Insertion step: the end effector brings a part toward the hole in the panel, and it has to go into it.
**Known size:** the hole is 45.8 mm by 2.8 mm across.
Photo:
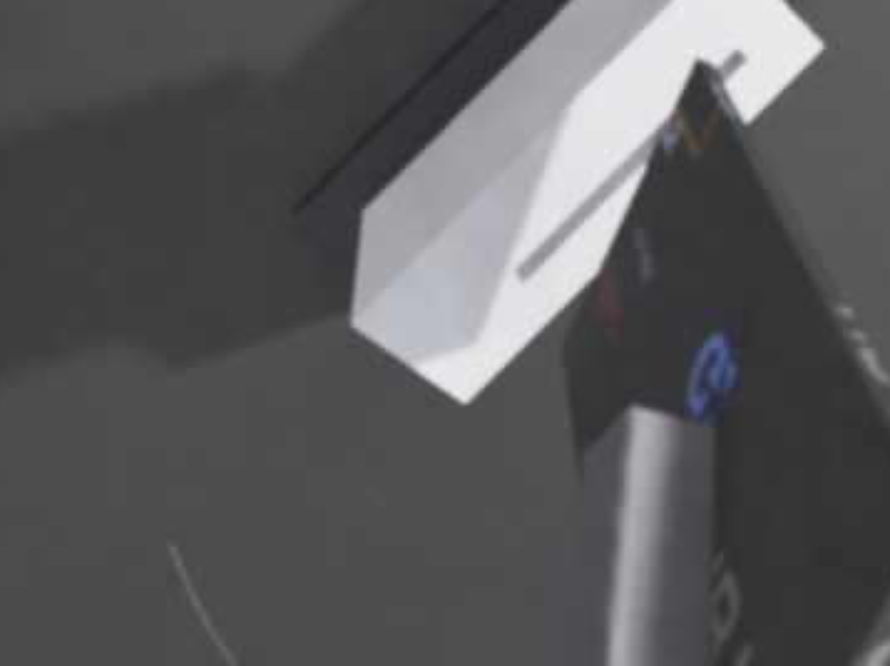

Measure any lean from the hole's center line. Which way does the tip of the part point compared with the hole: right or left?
Right
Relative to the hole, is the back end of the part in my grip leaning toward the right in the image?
No
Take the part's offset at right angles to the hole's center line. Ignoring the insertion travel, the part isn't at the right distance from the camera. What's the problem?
It's too far from the camera.
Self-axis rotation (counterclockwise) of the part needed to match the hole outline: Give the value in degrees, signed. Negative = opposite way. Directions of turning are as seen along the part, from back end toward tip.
-22
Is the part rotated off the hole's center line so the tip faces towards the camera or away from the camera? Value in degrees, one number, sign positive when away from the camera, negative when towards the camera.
-1
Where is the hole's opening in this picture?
[629, 166]
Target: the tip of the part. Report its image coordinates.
[634, 208]
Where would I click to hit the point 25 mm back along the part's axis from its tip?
[663, 305]
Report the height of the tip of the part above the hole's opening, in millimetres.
11.8 mm
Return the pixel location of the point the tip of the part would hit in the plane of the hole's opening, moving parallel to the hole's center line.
[621, 173]
